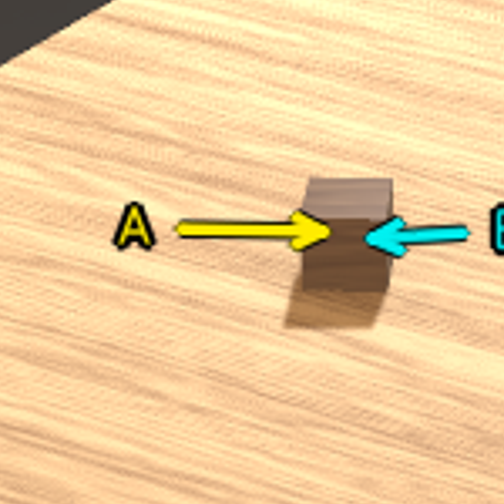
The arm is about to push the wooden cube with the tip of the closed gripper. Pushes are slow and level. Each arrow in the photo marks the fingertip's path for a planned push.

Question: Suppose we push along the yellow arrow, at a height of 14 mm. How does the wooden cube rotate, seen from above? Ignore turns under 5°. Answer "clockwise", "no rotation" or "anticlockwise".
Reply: no rotation
